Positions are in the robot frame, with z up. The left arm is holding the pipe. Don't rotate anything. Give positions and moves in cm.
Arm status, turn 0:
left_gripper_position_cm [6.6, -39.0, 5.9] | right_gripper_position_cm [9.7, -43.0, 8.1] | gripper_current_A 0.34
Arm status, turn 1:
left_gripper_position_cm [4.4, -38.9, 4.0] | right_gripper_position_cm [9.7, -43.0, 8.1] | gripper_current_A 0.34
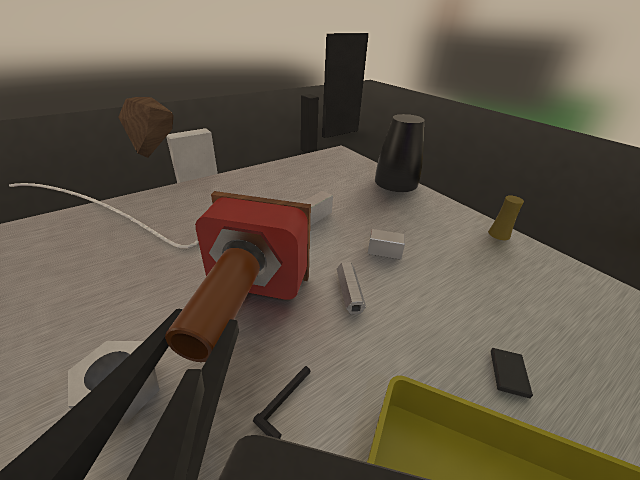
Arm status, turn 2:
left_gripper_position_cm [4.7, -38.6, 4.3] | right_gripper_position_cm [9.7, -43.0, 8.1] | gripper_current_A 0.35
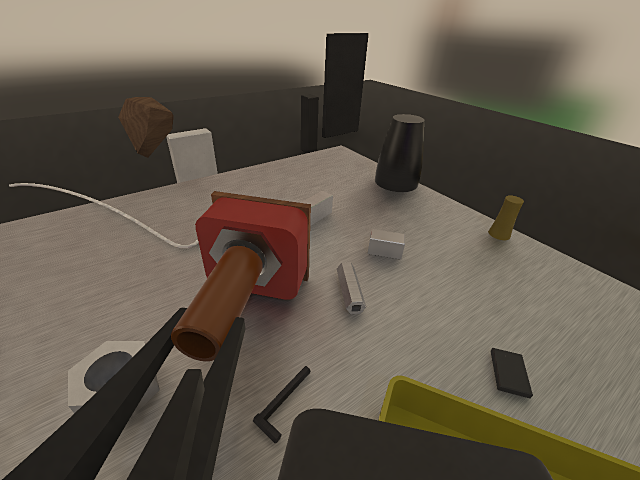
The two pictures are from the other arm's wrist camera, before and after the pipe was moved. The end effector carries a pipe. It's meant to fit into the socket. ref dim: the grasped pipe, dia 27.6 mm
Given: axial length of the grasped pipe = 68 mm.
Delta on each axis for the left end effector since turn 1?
[0.3, 0.3, 0.3]
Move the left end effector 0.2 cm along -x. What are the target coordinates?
[4.5, -38.6, 4.3]
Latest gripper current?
0.35 A
